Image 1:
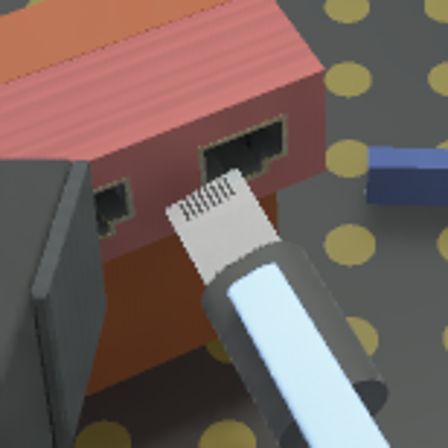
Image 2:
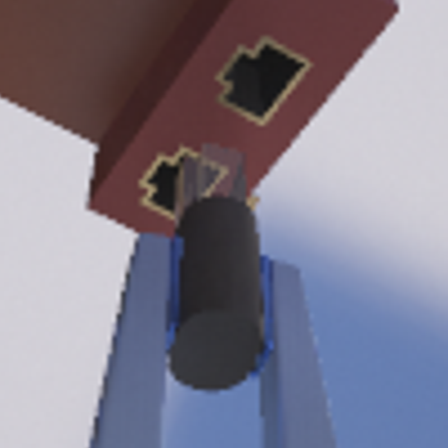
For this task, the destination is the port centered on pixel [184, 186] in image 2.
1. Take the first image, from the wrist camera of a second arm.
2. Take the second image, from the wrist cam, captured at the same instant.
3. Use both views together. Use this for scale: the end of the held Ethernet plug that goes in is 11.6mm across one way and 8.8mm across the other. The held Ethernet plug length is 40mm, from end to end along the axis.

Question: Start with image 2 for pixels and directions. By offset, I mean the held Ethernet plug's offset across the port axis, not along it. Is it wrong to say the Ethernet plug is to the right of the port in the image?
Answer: No
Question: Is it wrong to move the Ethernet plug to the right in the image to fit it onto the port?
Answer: Yes
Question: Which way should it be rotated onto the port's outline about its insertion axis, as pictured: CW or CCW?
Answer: CW
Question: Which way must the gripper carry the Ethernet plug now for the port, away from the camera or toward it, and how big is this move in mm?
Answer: Away from the camera, 7.2 mm.
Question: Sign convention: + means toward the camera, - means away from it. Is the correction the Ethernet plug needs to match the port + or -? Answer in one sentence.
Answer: The correction is -.
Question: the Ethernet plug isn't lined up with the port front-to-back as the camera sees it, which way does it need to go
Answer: back, away from the camera
